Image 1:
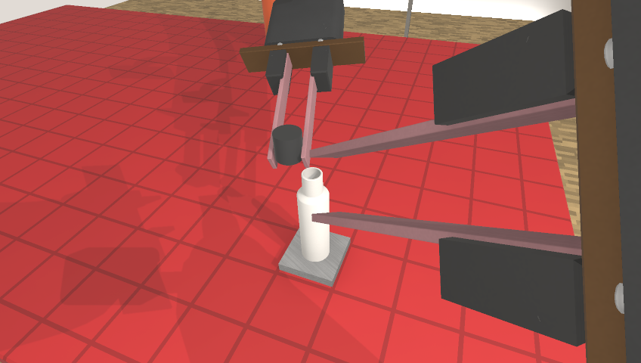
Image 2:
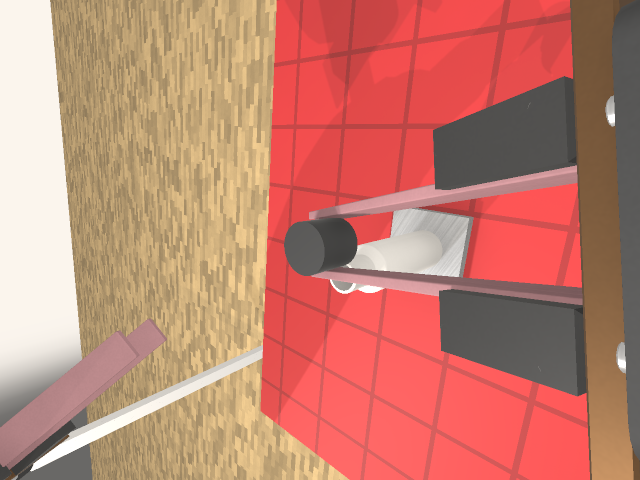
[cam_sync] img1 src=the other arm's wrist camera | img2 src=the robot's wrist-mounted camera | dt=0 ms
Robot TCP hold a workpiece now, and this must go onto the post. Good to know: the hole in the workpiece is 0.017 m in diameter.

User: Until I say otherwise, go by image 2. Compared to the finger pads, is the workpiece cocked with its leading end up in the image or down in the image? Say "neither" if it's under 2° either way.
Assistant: up
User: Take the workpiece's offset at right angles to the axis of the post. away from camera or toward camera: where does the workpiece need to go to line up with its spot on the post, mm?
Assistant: away from camera, 9.8 mm
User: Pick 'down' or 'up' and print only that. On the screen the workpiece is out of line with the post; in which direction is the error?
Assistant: up
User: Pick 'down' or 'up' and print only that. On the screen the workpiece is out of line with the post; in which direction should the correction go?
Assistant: down
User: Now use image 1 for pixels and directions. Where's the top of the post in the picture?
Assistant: (311, 173)
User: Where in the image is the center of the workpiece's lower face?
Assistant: (289, 157)
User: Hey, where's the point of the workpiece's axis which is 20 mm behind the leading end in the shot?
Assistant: (287, 133)
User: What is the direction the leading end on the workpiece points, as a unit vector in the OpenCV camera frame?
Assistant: [0.02, 0.76, 0.65]
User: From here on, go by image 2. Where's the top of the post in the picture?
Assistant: (341, 277)
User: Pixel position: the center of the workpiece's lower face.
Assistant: (337, 241)
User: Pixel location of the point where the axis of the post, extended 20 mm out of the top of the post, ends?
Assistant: (312, 287)
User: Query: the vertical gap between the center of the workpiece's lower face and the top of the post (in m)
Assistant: 0.0086 m
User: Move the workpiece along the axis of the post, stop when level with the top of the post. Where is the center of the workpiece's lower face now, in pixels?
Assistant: (349, 239)
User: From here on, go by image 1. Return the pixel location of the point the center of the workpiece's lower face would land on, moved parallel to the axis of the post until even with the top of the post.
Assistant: (290, 166)
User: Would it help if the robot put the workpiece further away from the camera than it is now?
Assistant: No
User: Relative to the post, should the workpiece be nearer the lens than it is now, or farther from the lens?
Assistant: Nearer
